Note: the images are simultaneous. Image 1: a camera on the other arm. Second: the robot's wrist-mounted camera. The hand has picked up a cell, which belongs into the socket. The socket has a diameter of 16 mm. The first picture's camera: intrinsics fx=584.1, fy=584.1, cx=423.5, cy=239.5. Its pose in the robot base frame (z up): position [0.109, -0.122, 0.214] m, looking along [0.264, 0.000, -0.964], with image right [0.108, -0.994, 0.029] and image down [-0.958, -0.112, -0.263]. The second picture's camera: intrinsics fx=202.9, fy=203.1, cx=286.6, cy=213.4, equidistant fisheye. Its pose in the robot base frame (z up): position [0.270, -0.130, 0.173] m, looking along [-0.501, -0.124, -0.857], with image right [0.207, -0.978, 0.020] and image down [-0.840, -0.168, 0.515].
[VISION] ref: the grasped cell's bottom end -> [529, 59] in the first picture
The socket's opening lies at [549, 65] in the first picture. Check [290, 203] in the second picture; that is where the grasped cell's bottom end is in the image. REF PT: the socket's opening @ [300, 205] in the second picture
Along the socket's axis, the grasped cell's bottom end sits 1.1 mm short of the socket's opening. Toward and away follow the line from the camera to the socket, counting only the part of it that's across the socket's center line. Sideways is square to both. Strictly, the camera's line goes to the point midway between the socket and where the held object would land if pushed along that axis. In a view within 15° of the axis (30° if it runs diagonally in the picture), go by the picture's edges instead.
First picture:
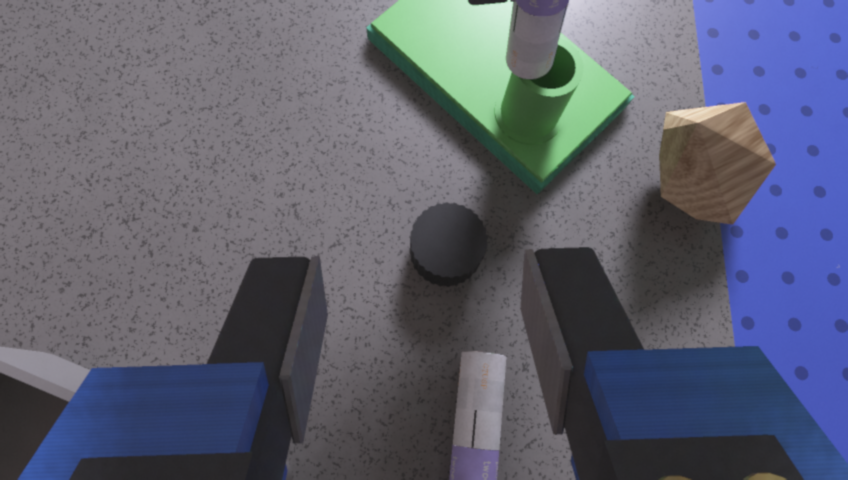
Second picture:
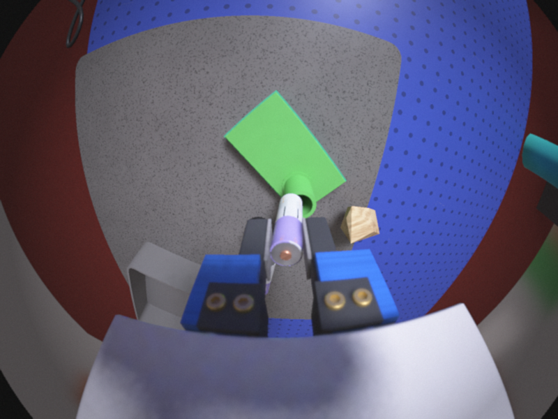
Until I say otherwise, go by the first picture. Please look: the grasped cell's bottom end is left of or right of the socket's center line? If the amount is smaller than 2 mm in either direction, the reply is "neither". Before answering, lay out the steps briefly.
Tip at [529, 59], socket at [549, 65]
Gap along the axis ≈ 1.1 mm
Pushed straight in, it lands at [528, 61]
Its miss has a component of 21.3 px left
Scale that way ≈ 3.29 px/mm
Offset = 21.3 / 3.29 = 6.5 mm
Answer: Left

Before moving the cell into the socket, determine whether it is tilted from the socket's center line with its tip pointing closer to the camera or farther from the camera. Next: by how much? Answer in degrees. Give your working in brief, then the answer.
If it were straight, the cell would be seen about 34° from end-on
It's seen about 35° from end-on
Its rear end leans 35 - 34 = 1° farther from the camera, so its tip points closer to the camera
Answer: Closer, 1 degree

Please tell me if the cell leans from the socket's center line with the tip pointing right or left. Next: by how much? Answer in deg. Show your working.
Tip at [529, 59]
20 mm back along its center line: [537, 15]
If it were straight, that would be at [544, 17]
The difference has a component of 6.8 px left
At about 3.71 px/mm, that's 6.8 / 3.71 = 1.8 mm
Its rear end leans asin(1.8 / 20) = 5° that way, so its tip points right
Answer: Right, 5 degrees
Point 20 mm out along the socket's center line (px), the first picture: [567, 24]
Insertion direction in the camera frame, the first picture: [-0.03, 0.26, 0.96]
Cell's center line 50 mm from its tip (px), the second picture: [285, 254]
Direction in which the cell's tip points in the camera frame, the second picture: [0.06, -0.47, 0.88]
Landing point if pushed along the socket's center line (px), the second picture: [290, 202]
